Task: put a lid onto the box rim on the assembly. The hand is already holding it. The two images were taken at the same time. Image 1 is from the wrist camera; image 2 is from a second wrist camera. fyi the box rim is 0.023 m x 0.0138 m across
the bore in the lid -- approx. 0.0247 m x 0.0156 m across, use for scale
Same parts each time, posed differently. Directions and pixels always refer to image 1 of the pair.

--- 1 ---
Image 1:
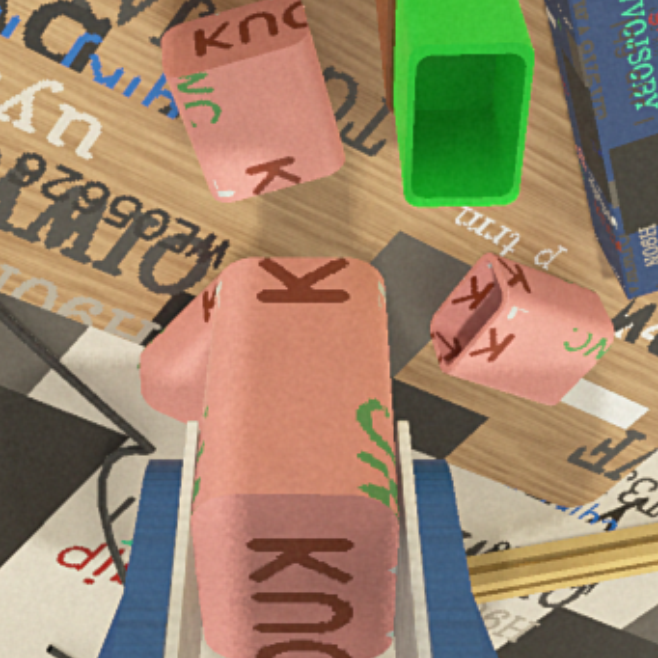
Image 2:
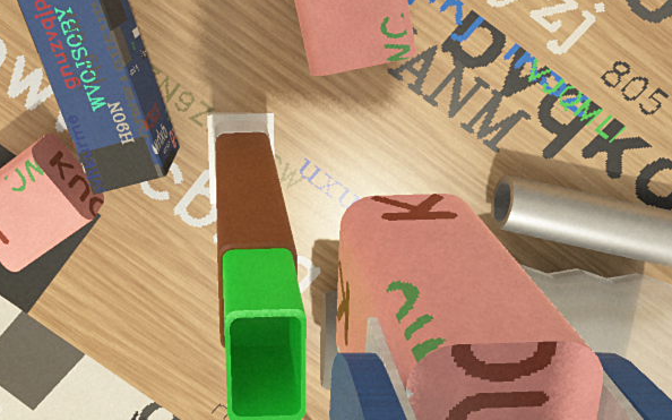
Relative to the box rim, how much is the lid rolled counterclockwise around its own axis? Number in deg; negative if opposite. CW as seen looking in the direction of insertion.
-1

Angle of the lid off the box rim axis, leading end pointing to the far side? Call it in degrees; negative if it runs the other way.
0

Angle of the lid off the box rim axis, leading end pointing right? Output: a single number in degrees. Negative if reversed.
1

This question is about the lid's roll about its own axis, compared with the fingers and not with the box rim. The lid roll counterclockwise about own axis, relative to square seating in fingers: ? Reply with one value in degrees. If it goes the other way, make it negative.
1
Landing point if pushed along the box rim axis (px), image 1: (302, 280)

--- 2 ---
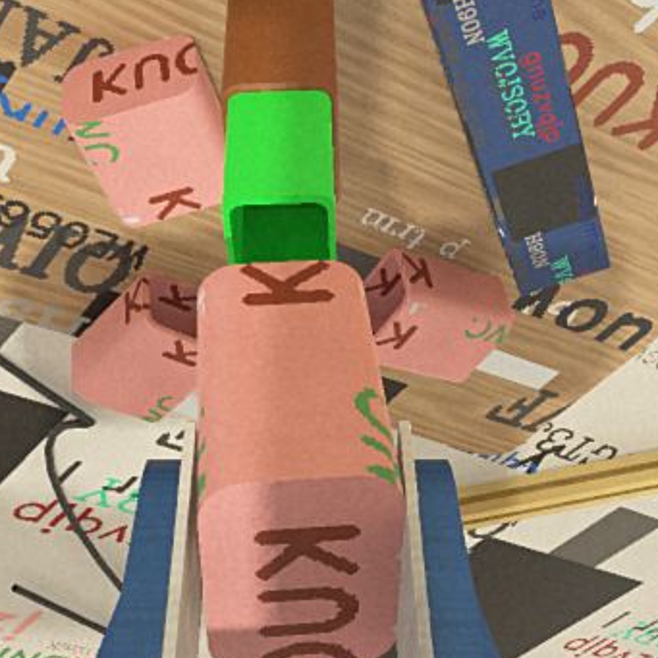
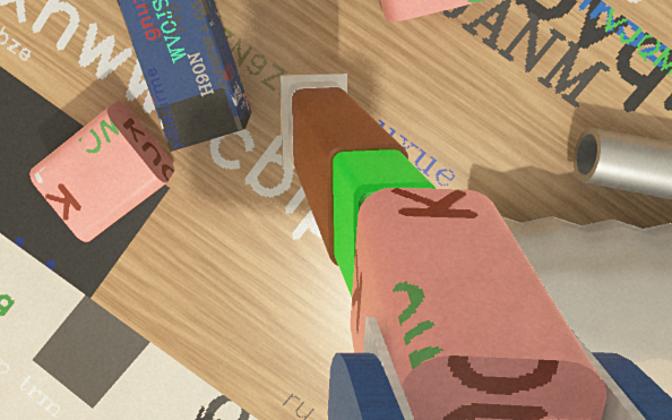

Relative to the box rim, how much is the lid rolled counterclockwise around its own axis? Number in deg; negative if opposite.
-3

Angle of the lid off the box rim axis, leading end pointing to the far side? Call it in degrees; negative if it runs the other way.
11

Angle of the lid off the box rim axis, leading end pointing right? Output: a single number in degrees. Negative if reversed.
-4

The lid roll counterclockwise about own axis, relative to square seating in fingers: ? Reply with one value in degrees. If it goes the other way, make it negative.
0
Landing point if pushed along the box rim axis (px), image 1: (282, 270)

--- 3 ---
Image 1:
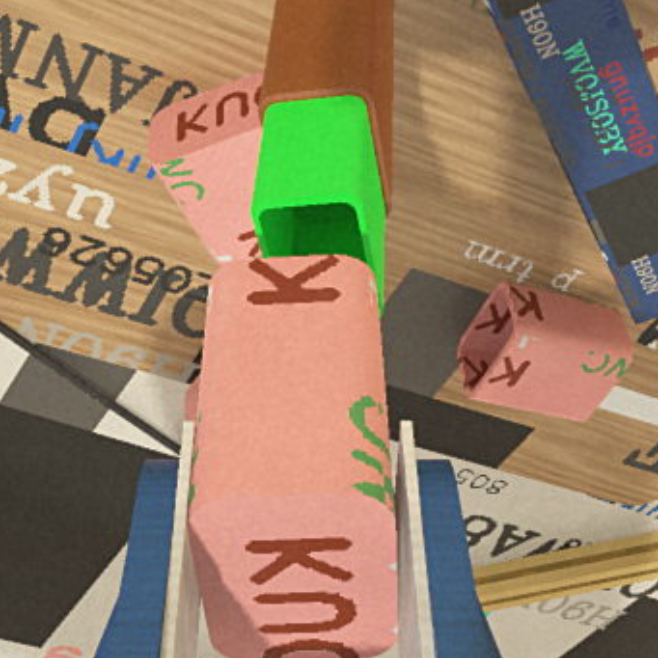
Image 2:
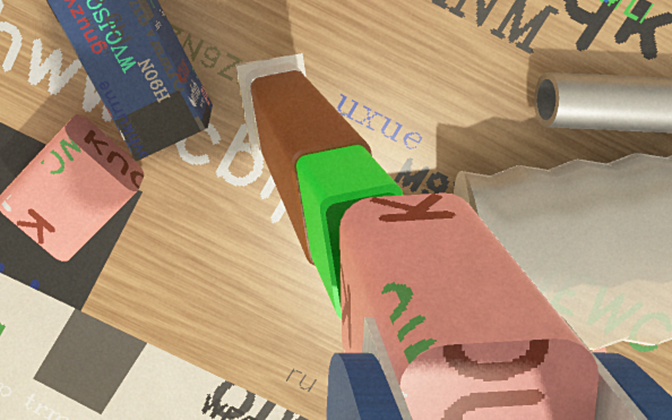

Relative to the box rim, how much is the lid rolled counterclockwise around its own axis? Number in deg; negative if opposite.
-7

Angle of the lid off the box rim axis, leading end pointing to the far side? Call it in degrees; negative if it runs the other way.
3

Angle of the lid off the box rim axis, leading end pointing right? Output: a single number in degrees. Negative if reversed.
-4

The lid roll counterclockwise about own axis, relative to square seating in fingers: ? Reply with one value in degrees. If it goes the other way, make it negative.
4
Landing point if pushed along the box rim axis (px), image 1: (304, 271)

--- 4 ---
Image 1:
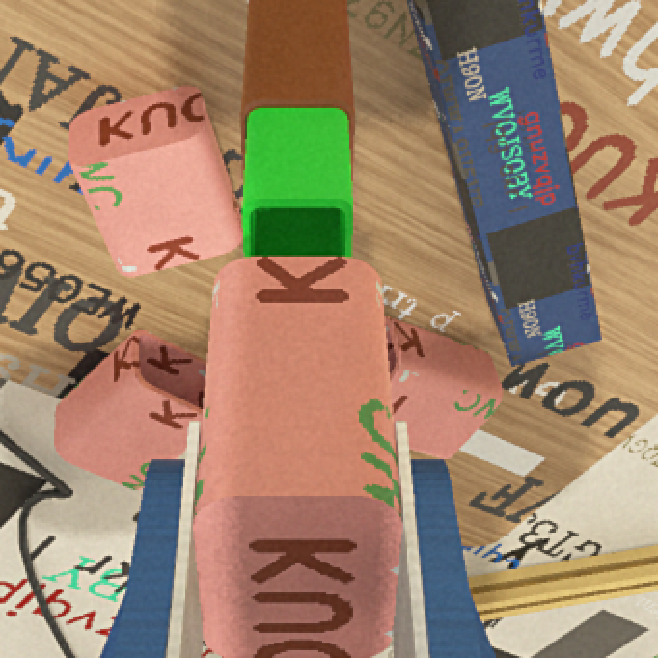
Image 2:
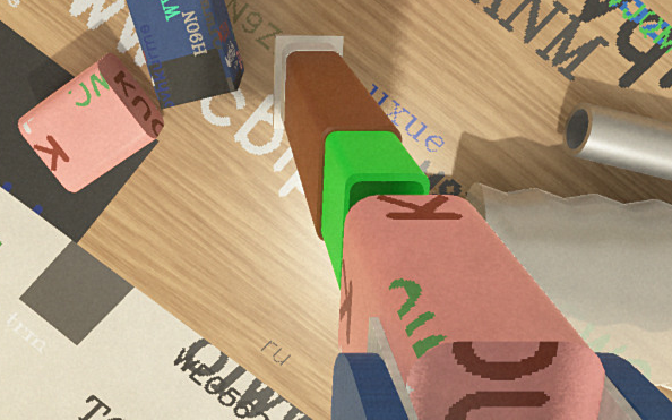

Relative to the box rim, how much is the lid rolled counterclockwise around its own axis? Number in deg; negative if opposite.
0

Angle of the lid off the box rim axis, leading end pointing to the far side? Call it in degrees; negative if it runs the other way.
0

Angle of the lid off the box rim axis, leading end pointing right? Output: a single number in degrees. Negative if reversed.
0

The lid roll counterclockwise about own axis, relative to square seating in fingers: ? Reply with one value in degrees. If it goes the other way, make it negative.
0
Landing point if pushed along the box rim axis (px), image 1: (297, 267)

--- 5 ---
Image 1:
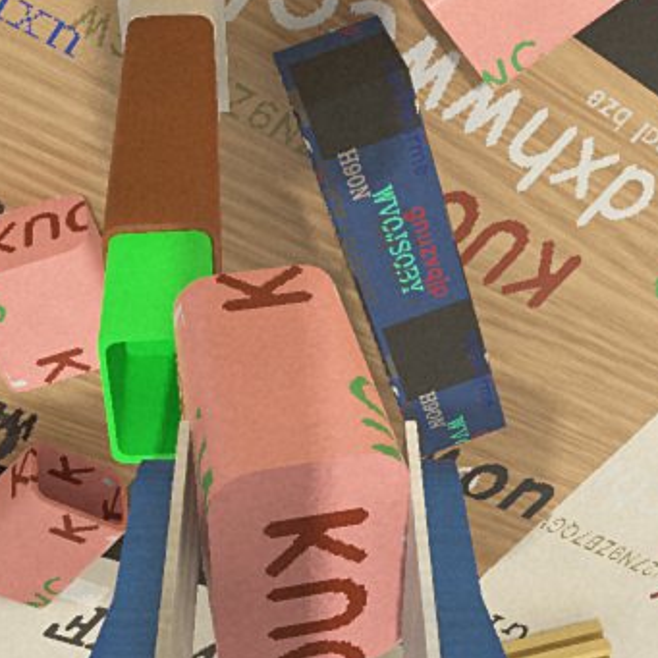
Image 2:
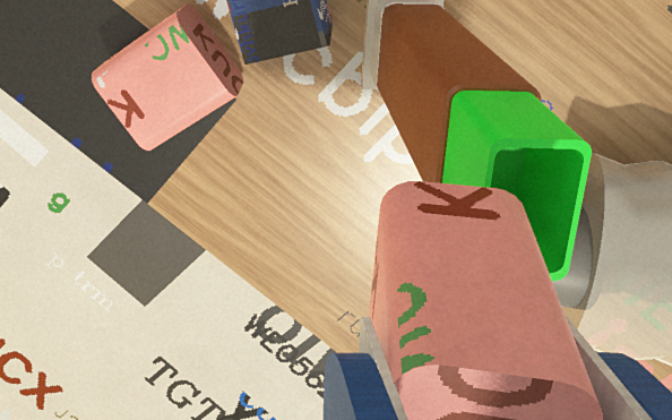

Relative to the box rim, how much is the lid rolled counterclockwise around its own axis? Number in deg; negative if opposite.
0

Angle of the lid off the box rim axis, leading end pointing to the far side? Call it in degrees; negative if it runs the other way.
6

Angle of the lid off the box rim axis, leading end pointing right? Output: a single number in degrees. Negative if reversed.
-7

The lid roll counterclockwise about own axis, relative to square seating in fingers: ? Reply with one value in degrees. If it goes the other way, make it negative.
1
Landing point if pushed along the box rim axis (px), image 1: (256, 350)

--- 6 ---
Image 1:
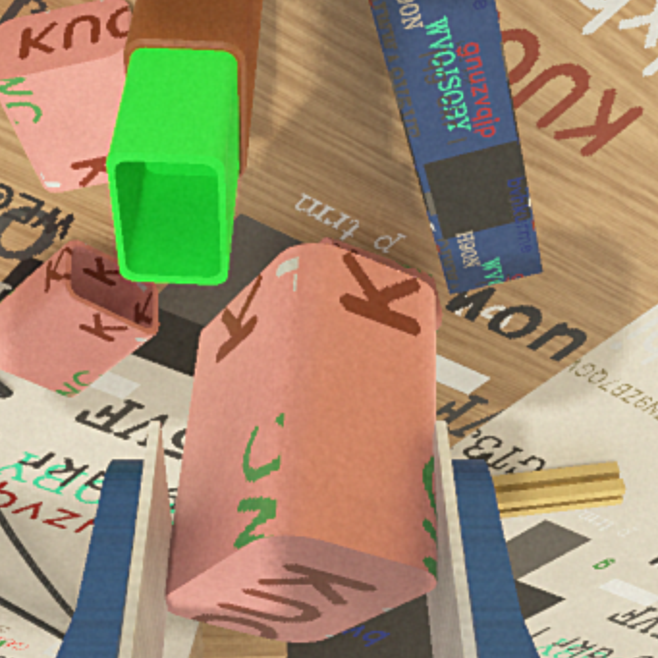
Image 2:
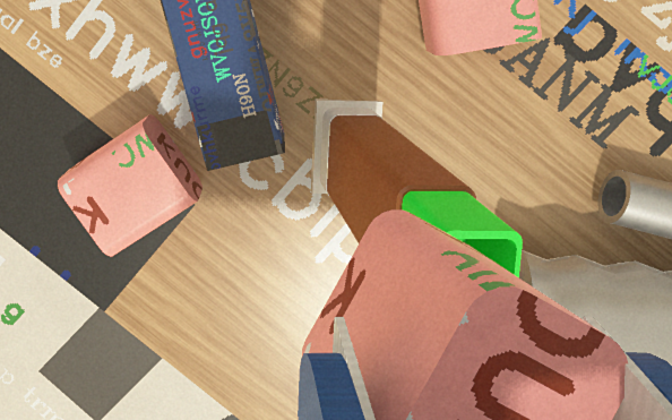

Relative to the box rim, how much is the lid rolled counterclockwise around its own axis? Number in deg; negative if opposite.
-28

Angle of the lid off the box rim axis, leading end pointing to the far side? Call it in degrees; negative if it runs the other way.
-7

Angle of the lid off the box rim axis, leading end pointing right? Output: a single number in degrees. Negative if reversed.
2

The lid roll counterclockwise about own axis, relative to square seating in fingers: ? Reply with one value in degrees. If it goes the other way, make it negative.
-29
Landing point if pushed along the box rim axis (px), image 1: (315, 246)
